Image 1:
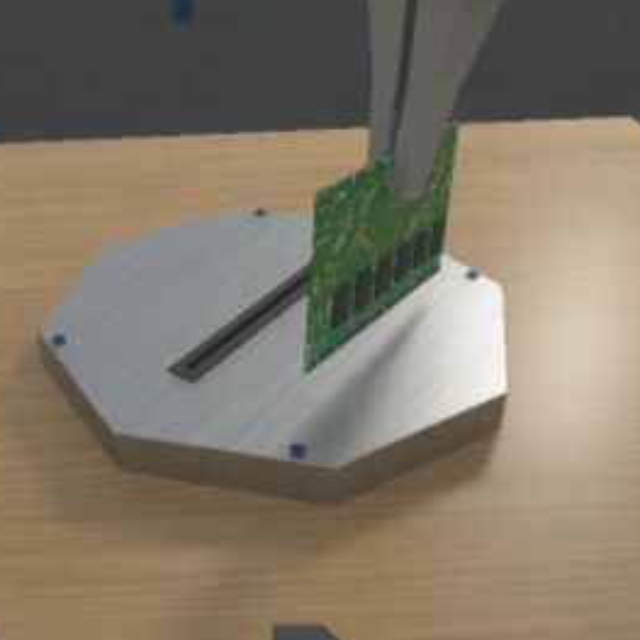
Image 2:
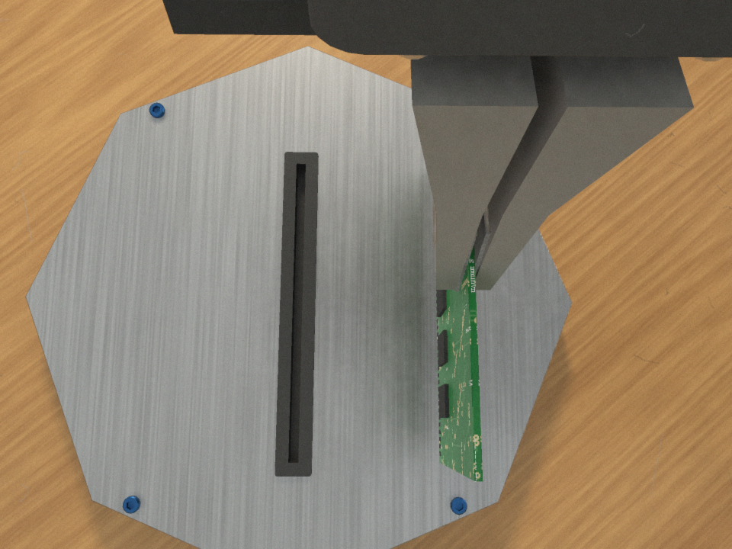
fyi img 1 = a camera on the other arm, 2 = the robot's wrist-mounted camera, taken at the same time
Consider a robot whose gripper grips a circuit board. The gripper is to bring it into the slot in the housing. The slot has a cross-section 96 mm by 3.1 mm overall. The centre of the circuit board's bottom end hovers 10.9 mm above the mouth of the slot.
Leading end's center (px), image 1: [379, 316]
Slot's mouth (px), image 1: [268, 307]
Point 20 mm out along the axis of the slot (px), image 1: [268, 259]
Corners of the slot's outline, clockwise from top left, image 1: [186, 365], [329, 256], [336, 258], [193, 368]
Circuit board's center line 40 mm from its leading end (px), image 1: [390, 204]
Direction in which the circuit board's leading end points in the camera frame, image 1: [0.00, 0.91, 0.42]
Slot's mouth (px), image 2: [297, 307]
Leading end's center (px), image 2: [438, 300]
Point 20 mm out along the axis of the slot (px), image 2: [291, 300]
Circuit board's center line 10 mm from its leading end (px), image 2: [442, 293]
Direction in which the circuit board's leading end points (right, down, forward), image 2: [0.00, 0.24, 0.97]
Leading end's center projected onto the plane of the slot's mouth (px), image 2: [434, 304]
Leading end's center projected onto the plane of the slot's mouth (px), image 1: [377, 343]

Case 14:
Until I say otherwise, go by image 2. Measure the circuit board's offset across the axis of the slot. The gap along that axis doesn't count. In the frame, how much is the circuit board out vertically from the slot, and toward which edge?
1 mm, toward the top edge

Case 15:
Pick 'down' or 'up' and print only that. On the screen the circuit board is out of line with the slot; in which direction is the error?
up

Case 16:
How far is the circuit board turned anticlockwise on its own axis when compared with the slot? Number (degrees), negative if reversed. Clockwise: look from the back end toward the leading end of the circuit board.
0.0

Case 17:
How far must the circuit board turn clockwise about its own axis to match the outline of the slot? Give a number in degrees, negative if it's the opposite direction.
0.0

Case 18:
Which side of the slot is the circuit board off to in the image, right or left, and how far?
Right, 44 mm

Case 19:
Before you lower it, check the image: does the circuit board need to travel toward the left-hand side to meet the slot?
Yes

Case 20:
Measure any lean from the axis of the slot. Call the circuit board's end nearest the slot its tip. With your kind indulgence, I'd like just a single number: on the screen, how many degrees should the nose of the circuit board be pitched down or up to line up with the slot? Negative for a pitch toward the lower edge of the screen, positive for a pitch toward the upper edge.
+4.9°

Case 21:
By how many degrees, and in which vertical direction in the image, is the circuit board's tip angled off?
4.9° down
